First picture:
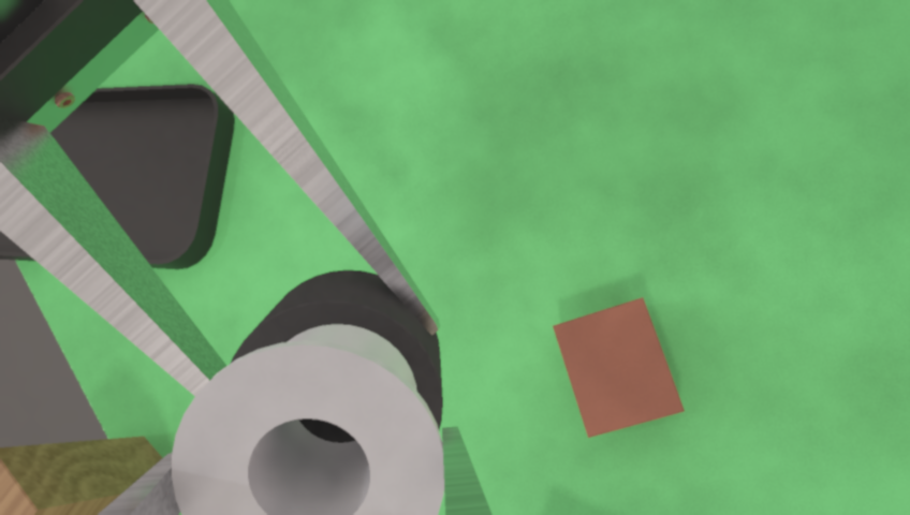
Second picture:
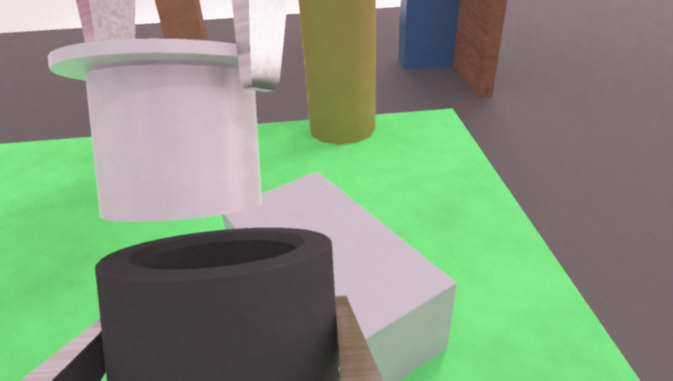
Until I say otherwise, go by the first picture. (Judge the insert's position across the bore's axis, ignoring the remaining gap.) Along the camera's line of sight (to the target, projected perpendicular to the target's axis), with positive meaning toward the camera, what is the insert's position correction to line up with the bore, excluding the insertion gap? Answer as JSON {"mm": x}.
{"mm": -6.1}

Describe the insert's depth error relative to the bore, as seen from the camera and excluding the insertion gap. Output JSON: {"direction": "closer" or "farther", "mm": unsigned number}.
{"direction": "closer", "mm": 6.1}

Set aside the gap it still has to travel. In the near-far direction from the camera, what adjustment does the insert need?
Move it farther from the camera.

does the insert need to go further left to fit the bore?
yes

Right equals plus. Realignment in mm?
-0.7 mm

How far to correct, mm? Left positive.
0.7 mm
